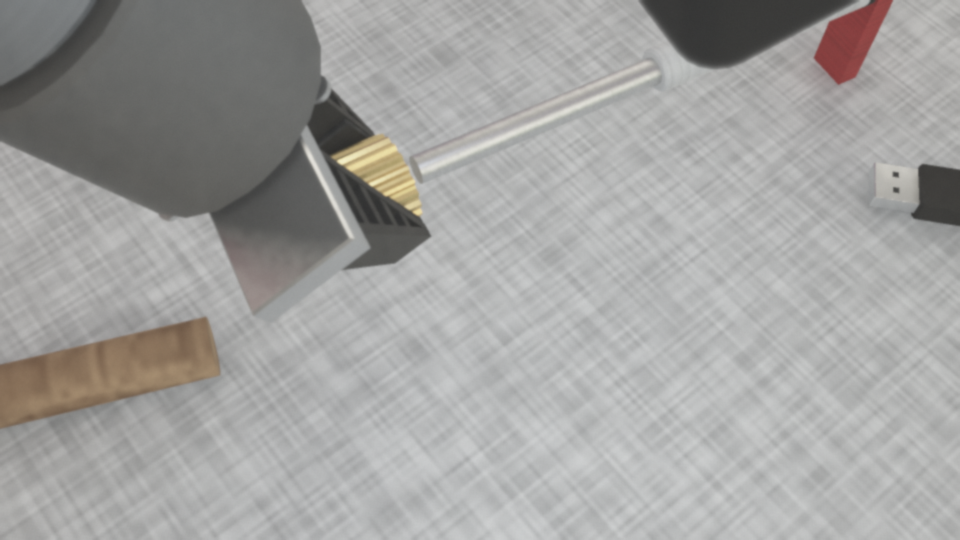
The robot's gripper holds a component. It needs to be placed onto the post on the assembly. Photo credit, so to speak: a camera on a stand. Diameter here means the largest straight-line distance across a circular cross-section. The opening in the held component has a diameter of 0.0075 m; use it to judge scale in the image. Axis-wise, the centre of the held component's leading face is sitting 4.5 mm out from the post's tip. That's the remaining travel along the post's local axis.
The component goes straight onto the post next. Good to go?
Yes. It's lined up and straight, so guide it straight on.
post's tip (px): (416, 170)
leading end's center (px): (399, 177)
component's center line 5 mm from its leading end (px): (380, 185)
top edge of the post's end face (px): (410, 155)
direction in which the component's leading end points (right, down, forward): [0.86, -0.43, 0.29]
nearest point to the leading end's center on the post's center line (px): (399, 177)
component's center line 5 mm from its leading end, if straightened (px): (379, 185)
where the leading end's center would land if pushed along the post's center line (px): (416, 170)
